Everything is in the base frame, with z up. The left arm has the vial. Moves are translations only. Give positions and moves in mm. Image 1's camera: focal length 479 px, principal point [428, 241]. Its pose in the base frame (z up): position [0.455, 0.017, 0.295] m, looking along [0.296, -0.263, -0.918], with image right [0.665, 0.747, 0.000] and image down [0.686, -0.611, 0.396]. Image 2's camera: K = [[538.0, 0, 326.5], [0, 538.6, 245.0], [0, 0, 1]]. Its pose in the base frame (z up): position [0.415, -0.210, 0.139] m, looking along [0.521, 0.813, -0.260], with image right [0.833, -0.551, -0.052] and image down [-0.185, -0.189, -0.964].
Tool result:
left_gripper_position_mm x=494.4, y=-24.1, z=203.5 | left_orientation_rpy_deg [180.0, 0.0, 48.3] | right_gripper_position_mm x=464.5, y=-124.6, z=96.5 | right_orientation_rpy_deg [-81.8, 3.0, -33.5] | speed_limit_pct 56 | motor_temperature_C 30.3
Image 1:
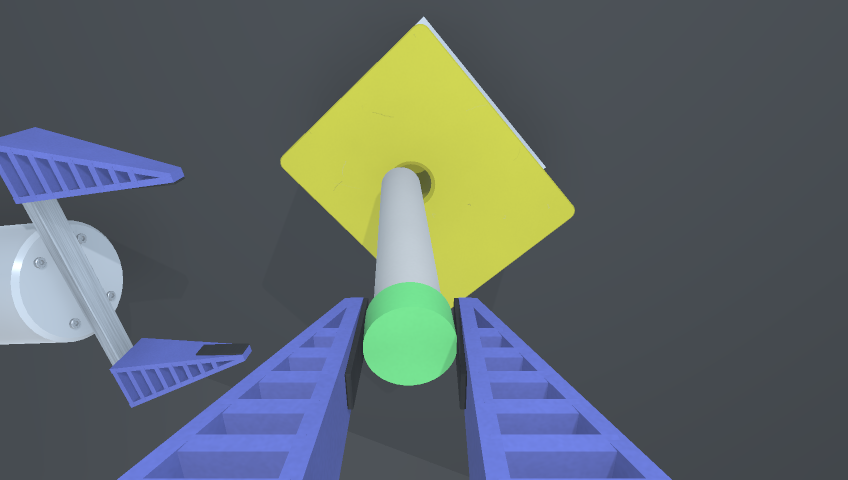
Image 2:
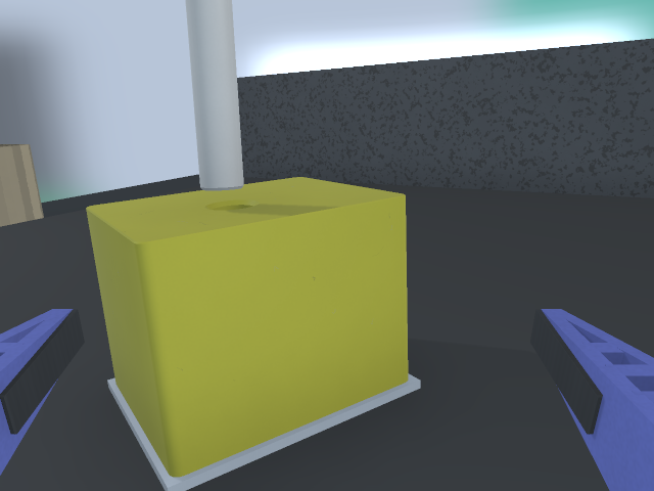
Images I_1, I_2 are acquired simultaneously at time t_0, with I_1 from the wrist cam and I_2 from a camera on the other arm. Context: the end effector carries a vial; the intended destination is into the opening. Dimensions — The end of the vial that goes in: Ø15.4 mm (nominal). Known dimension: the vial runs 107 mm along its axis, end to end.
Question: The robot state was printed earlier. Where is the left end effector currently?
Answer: x=494.4, y=-24.1, z=203.5
